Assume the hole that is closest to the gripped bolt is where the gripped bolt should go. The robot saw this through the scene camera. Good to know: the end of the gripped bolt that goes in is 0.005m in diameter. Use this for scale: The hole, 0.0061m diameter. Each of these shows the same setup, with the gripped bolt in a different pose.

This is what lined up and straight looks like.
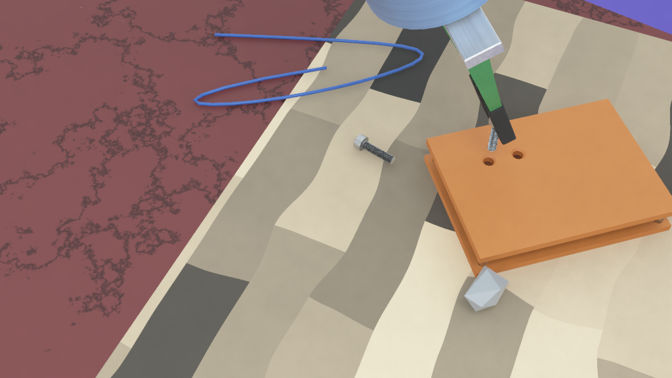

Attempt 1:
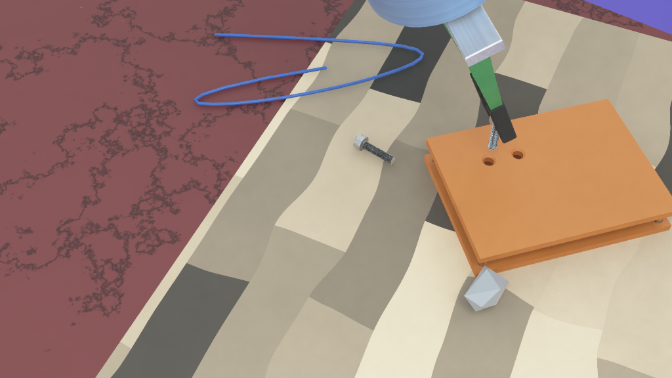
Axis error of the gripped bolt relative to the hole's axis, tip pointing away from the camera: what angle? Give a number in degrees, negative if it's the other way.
0.2
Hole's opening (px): (488, 160)
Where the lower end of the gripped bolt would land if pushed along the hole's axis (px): (489, 160)
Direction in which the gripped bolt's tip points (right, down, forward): [0.01, 0.60, 0.80]
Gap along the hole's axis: 12 mm
